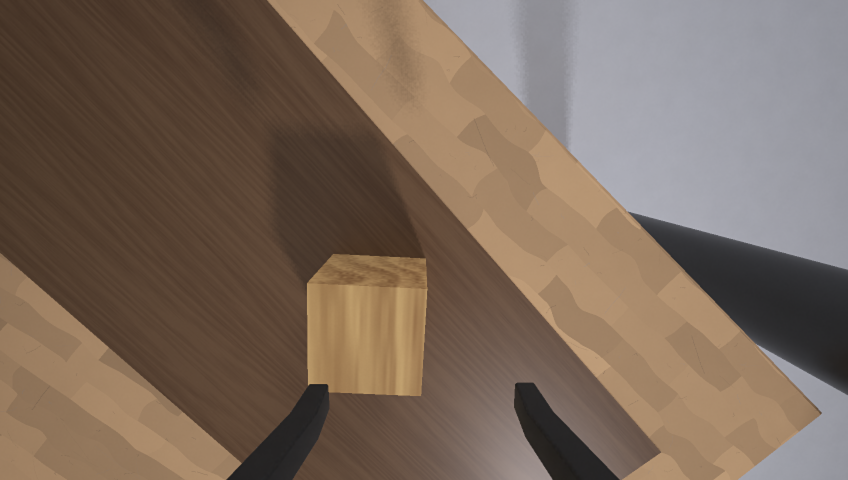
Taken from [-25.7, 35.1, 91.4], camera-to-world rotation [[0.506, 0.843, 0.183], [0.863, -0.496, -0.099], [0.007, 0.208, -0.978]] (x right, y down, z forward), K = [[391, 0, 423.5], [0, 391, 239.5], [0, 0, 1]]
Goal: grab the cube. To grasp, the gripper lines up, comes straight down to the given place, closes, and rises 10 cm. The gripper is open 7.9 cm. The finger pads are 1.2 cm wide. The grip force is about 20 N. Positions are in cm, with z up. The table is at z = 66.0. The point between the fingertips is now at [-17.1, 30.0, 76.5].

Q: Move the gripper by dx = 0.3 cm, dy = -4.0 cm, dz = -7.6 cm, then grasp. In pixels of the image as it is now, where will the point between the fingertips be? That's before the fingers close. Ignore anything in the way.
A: [369, 355]

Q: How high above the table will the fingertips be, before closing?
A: 2.9 cm

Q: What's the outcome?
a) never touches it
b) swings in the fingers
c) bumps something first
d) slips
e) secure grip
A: e

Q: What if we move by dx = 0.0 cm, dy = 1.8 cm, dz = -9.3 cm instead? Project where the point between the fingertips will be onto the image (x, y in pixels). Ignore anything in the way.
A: [444, 298]

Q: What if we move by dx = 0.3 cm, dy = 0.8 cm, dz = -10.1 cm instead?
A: [434, 304]

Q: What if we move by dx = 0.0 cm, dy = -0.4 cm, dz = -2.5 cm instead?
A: [415, 368]

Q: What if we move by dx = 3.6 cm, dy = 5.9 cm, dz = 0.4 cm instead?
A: [586, 404]

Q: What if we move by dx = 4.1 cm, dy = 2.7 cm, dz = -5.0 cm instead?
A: [499, 376]

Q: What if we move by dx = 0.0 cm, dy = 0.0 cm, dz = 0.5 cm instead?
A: [421, 403]

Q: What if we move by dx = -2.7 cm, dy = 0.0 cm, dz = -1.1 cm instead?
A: [391, 335]

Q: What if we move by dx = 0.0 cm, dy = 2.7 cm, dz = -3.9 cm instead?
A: [467, 327]
